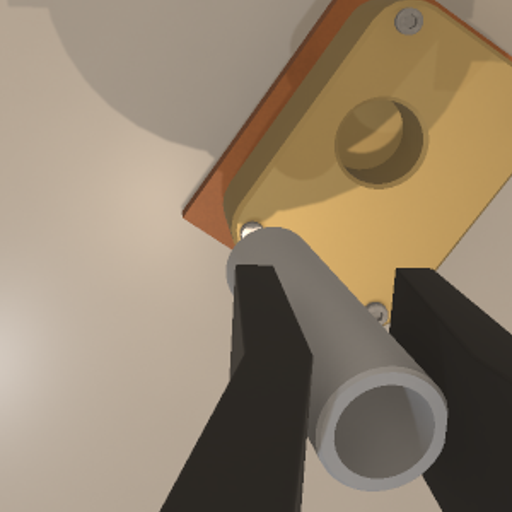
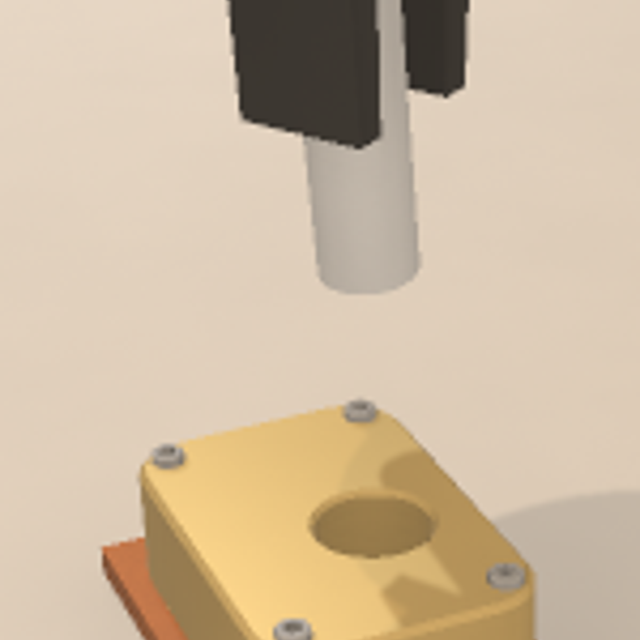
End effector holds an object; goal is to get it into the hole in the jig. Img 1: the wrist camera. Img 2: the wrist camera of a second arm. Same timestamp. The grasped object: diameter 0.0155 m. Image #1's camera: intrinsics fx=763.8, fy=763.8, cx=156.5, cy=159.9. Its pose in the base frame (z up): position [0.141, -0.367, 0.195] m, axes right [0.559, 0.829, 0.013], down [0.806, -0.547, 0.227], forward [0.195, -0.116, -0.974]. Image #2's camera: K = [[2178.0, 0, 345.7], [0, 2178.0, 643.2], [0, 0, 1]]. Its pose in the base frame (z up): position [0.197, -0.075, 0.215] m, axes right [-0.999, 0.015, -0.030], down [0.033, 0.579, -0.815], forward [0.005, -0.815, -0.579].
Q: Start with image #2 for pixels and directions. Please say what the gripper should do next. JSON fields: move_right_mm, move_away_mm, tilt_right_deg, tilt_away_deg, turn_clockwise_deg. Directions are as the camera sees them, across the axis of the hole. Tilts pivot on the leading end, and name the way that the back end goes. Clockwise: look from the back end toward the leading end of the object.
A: {"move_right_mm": -0.3, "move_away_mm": -31.1, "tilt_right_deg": 3, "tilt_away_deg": 5, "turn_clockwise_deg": 0}
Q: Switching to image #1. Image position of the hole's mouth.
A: (381, 143)
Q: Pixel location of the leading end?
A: (269, 269)
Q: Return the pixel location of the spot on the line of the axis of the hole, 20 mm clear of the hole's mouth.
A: (415, 166)
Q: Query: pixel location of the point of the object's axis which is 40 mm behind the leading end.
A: (353, 387)
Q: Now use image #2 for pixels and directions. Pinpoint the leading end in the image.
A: (368, 268)
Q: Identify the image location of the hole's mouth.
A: (373, 522)
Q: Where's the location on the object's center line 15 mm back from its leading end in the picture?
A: (360, 179)
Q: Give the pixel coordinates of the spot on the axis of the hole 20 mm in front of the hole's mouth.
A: (370, 402)
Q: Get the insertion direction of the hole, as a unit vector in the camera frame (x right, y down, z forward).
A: [0.03, 0.81, 0.58]
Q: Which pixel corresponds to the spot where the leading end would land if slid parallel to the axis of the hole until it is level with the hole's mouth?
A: (372, 417)
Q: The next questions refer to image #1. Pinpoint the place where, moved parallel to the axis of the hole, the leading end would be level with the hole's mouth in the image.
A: (250, 223)
